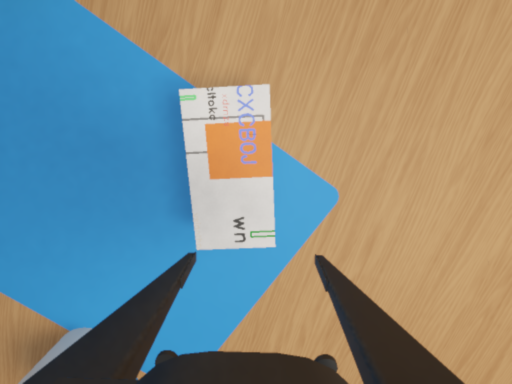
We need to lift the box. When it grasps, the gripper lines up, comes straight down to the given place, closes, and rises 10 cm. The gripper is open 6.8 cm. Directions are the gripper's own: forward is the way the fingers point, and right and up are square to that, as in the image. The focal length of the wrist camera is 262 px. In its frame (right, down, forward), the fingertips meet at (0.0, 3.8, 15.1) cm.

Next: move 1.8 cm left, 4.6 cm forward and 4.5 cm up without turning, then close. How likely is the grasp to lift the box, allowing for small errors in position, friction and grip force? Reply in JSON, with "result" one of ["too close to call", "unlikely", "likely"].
{"result": "likely"}
